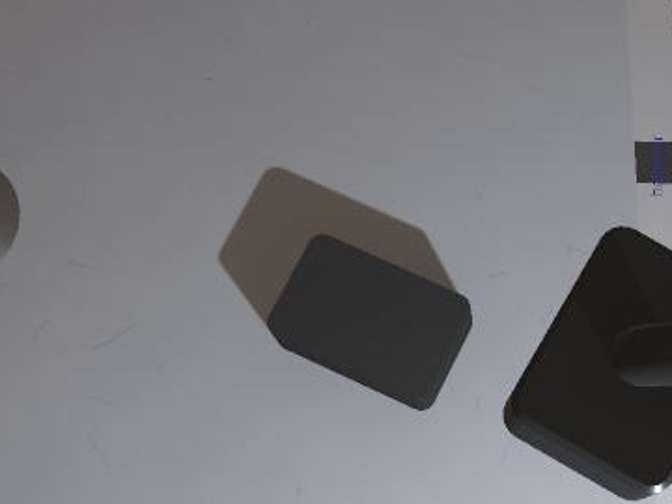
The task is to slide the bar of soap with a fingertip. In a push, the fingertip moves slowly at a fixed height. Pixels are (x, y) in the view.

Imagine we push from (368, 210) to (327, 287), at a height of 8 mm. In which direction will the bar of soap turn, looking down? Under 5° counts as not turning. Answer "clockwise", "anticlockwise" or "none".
anticlockwise
